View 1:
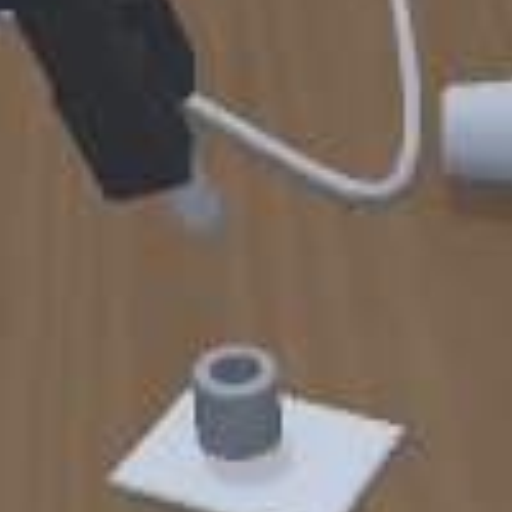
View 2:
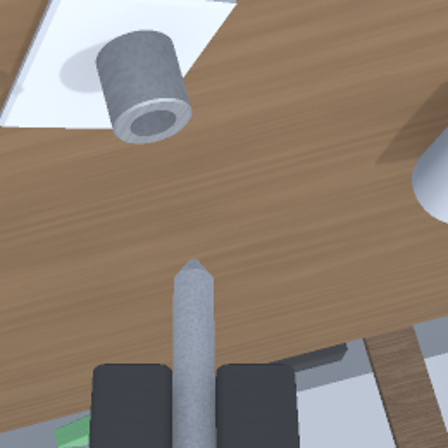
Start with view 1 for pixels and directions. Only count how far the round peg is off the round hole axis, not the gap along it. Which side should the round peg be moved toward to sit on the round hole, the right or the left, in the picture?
right
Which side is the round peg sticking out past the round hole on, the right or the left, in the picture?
left
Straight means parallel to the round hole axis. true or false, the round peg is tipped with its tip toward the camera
false
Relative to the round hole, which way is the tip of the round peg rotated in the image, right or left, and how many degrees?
Right, 17 degrees
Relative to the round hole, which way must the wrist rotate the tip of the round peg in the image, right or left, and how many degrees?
Left, 17 degrees
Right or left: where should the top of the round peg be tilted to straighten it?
right
